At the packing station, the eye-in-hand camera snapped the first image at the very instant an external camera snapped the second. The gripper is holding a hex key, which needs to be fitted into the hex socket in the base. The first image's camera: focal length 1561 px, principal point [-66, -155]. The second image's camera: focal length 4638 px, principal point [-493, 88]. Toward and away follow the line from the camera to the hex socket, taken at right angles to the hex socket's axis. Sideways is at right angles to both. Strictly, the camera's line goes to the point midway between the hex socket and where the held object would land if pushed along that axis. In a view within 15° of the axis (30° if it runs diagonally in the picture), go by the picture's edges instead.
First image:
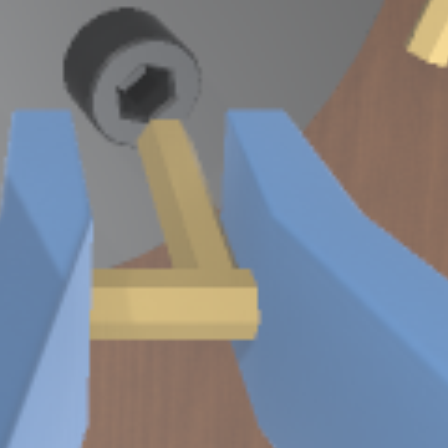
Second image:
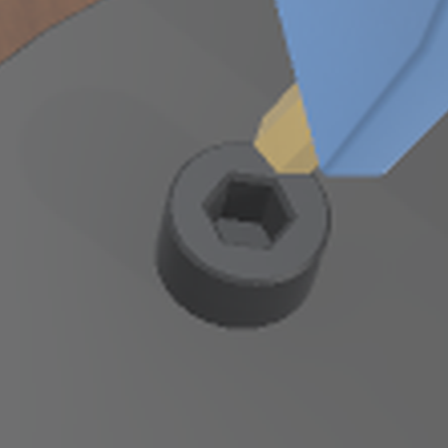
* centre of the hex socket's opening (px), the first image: [146, 93]
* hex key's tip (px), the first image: [163, 140]
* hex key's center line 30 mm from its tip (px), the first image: [214, 294]
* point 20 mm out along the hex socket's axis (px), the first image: [233, 189]
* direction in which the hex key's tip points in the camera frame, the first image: [0.00, -0.25, 0.97]
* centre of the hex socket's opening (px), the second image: [249, 210]
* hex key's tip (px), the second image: [284, 146]
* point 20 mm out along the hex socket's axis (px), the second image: [286, 81]
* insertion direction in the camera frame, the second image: [0.00, 0.51, 0.86]
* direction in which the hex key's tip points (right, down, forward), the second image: [-0.31, 0.46, 0.83]
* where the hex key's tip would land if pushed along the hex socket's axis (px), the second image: [268, 199]
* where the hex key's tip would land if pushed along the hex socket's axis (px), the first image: [130, 102]

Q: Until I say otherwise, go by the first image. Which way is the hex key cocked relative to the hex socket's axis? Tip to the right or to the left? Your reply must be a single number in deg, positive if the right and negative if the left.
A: 10.1

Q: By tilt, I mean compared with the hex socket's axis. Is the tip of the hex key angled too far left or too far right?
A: Too far right

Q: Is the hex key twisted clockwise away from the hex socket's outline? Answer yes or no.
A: No

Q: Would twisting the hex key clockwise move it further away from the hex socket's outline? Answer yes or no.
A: No

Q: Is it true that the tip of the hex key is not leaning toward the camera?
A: Yes

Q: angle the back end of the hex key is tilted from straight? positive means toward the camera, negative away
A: +14.5°

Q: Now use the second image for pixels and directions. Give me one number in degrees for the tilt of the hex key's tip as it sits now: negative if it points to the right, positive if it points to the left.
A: +17.1°

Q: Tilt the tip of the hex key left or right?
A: Right
